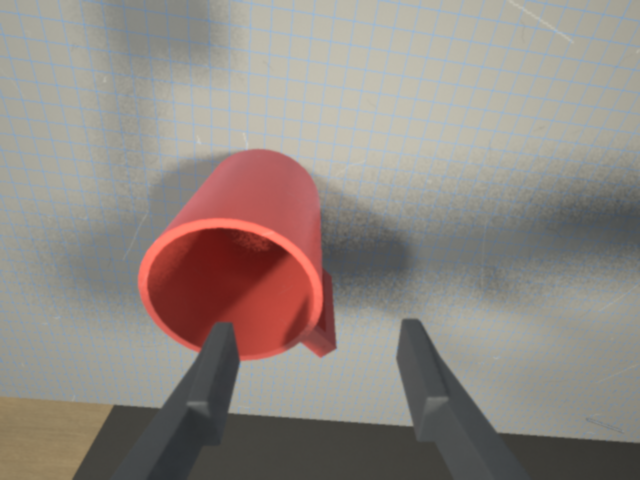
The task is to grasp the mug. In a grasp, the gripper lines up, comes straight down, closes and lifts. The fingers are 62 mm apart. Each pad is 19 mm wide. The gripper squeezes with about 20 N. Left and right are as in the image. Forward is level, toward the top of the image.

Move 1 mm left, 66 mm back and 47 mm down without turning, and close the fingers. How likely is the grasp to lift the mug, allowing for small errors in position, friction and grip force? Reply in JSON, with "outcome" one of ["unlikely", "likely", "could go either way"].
{"outcome": "unlikely"}

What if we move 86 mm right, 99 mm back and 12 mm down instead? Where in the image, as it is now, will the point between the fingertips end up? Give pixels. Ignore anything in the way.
[469, 447]

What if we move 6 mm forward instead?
[317, 328]
